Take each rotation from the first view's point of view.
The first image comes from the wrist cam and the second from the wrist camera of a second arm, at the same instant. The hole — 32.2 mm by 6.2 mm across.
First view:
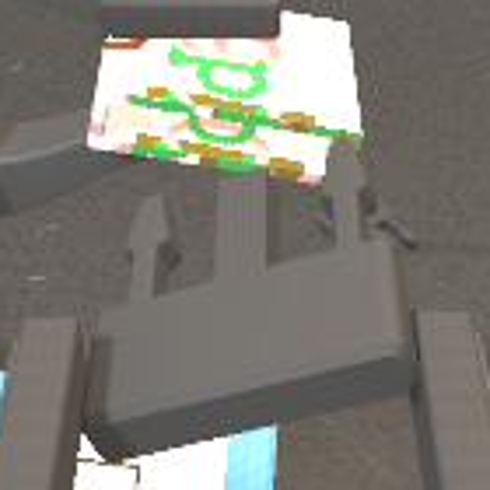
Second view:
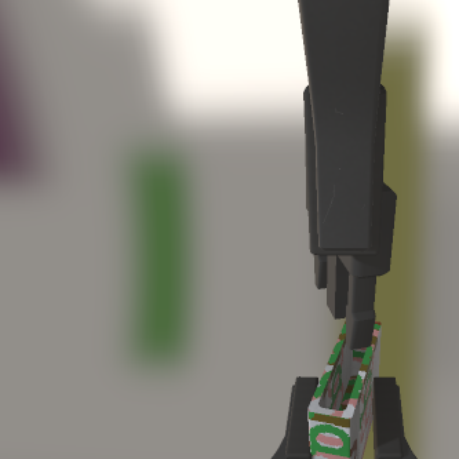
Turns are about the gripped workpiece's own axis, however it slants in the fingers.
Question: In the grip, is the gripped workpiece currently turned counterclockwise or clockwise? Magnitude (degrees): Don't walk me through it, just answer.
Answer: Counterclockwise, 19.4 degrees
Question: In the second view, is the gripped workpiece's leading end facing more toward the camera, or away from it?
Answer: Away
